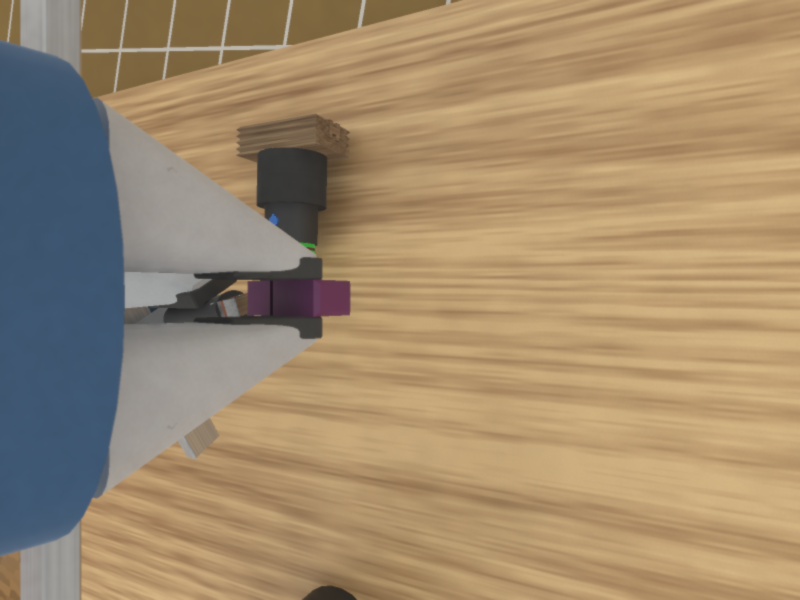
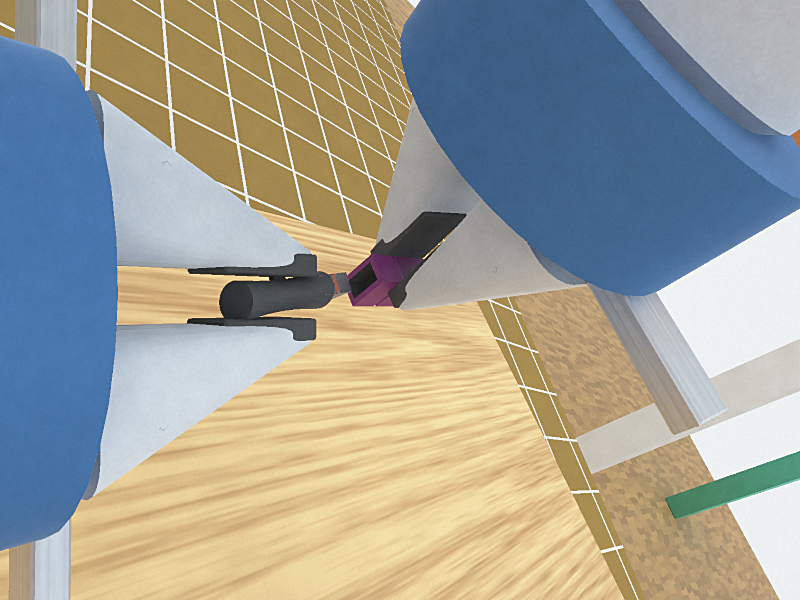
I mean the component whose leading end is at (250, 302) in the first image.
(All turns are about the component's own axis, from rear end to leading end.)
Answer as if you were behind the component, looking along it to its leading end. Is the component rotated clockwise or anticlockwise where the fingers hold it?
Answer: Anticlockwise
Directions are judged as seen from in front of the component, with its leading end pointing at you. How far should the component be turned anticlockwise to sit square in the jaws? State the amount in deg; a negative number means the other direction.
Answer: 17
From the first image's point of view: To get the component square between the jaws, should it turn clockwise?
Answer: No
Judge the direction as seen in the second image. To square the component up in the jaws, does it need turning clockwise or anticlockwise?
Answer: Clockwise
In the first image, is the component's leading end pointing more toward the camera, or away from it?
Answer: Toward
